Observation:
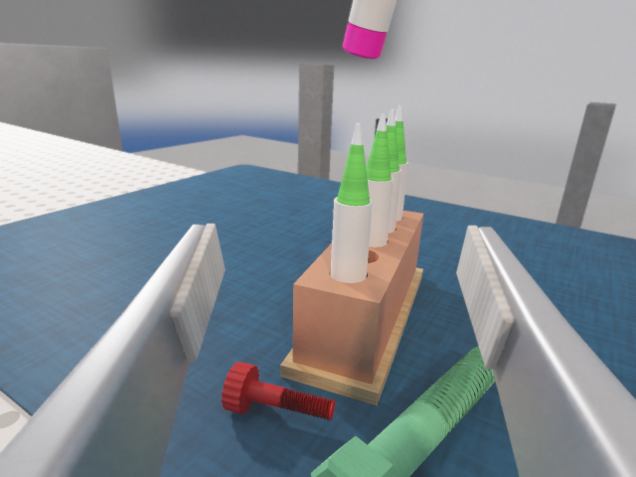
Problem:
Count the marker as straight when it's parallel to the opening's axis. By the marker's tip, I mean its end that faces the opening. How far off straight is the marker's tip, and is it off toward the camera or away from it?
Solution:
12°, away from the camera

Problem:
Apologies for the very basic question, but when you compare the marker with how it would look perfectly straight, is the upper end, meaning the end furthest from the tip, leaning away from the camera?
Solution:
No

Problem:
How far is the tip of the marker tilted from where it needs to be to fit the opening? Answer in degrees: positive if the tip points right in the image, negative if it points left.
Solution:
-12°

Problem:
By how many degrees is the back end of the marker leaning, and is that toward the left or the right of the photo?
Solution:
12°, toward the right.

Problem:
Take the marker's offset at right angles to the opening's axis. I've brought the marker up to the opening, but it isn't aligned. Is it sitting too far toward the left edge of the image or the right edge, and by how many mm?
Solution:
The left edge, 7 mm

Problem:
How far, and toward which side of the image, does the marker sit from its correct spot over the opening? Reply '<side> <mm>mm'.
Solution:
left 7mm
